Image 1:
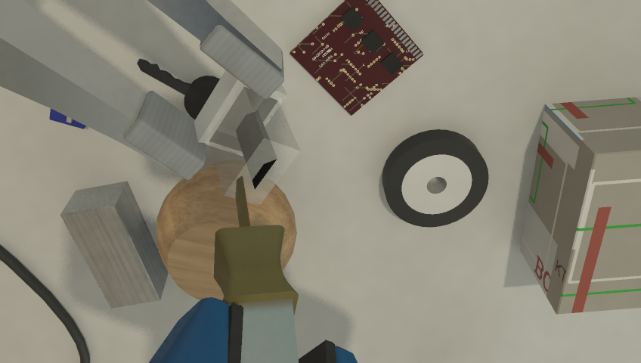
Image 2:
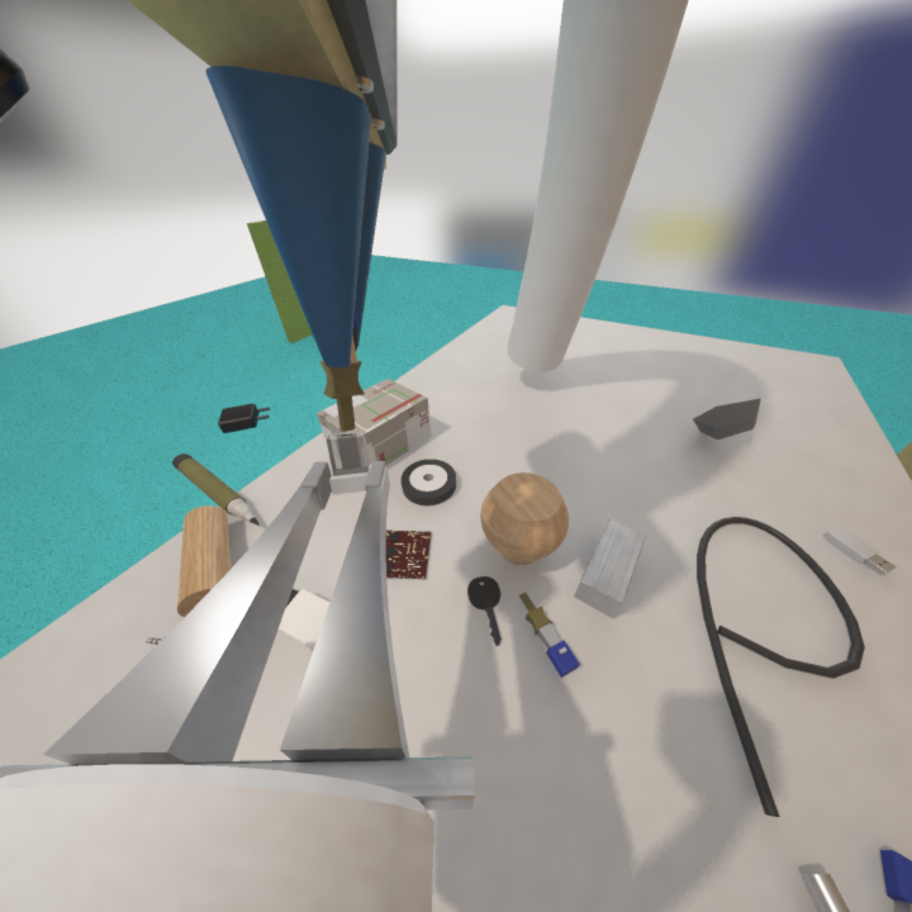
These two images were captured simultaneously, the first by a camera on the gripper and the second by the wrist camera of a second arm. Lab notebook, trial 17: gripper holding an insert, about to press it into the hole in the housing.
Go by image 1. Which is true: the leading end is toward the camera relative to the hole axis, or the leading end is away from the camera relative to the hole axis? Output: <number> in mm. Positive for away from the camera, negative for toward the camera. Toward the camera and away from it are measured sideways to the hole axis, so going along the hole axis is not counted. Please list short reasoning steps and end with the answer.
Image 1: leading end at [238, 186], hole at [261, 173]
Image 2: leading end at [348, 430], hole at [345, 434]
Let g be the gap along the axis, d the offset away from image 1's camera, and s the offset to the right in image 1
s ≈ -4.6 mm
In image 1 it looks 0.9 mm out along the axis: 0.7 g + 0.71 d + 0.02 s = 0.9
In image 2 it looks 1.6 mm out along the axis: 0.96 g + 0.15 d + 0.22 s = 1.6
Solving: g = 3.0 mm, d = -1.5 mm
Answer: -1.5
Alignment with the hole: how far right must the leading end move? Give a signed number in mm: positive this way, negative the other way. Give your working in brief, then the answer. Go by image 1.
Leading end at [238, 186], hole at [261, 173]
Gap along the axis ≈ 2.9 mm
Pushed straight in, it lands at [235, 175]
Its miss has a component of 26.1 px left
Scale that way ≈ 5.66 px/mm
Offset = 26.1 / 5.66 = 4.6 mm
Answer: 4.6
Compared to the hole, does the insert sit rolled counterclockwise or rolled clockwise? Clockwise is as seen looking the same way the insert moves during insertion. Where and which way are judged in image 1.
counterclockwise
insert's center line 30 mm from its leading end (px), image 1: [261, 343]
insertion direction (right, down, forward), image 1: [-0.31, -0.67, 0.67]
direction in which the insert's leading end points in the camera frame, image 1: [-0.21, -0.69, 0.69]
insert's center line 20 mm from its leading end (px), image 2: [342, 379]
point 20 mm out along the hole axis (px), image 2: [336, 385]
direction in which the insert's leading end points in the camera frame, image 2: [-0.03, 0.90, 0.43]
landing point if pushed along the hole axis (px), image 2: [349, 437]
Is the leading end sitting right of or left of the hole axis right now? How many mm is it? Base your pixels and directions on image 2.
right, 1.4 mm
